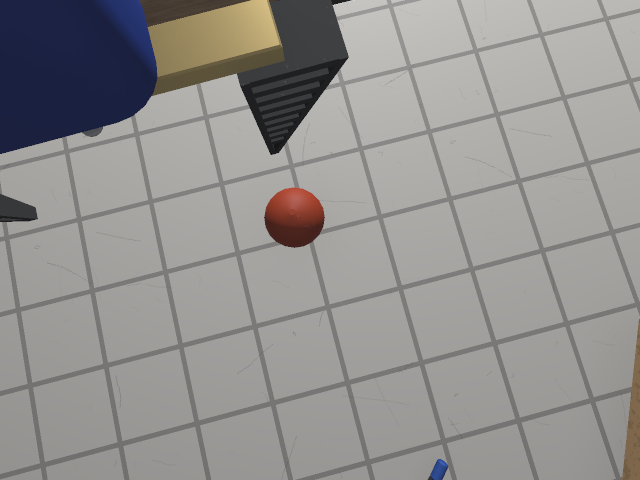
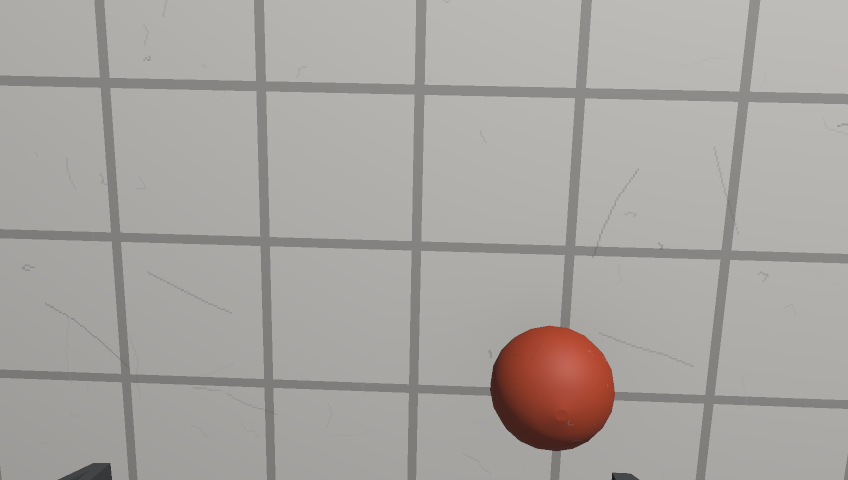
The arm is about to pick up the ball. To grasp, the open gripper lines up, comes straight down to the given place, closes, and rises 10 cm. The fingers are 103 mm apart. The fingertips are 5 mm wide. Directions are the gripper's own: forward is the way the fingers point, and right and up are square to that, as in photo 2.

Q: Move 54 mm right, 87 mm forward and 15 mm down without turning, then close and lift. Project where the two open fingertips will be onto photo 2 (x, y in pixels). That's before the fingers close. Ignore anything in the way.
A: (400, 378) and (713, 382)

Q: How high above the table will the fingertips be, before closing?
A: 17 mm

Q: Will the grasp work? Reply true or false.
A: true
